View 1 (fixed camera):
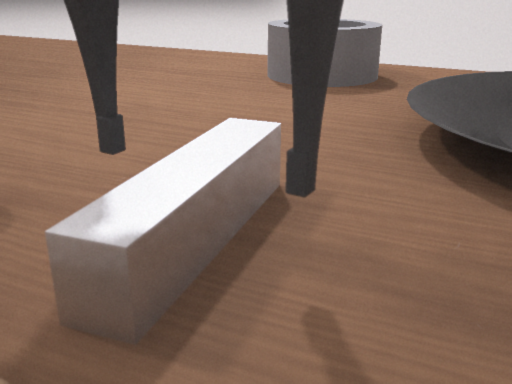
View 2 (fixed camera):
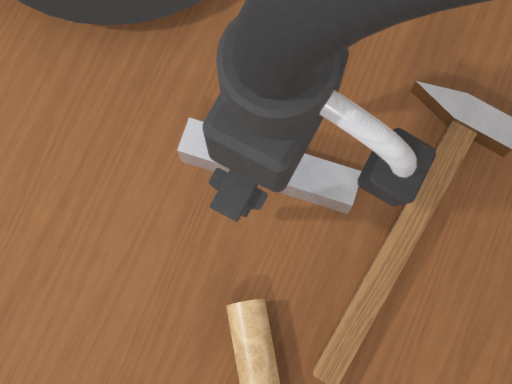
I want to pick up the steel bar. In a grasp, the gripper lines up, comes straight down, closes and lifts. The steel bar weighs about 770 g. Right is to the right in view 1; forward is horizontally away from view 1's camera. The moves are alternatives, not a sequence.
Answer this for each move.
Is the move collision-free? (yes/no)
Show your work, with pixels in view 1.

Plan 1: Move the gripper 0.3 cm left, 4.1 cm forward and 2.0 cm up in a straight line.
Path of the gripper's tip: [197, 169] to [199, 89]
Height above the table: 2.9 cm to 4.9 cm
Nothing is in the way.
Answer: yes

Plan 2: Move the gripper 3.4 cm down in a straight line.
Path of the gripper's tip: [197, 169] to [200, 251]
Height above the table: 2.9 cm to -0.5 cm
After 2.9 cm, a finger hits the table at [119, 213].
Answer: no
